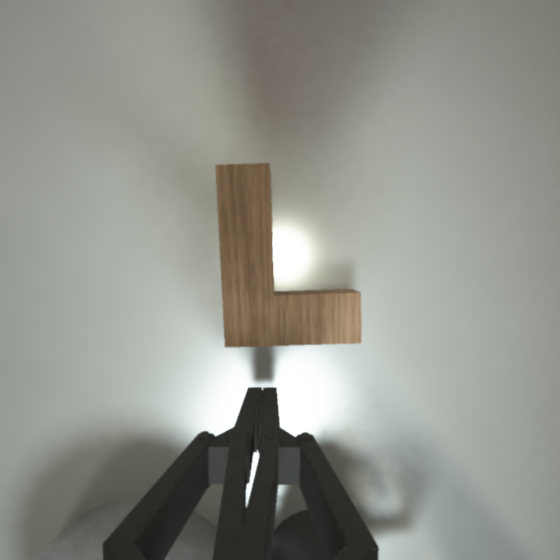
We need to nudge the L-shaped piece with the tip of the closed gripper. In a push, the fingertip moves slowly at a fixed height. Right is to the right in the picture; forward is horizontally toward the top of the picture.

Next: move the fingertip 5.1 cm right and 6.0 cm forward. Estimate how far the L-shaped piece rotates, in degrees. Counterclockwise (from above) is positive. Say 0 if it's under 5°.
29
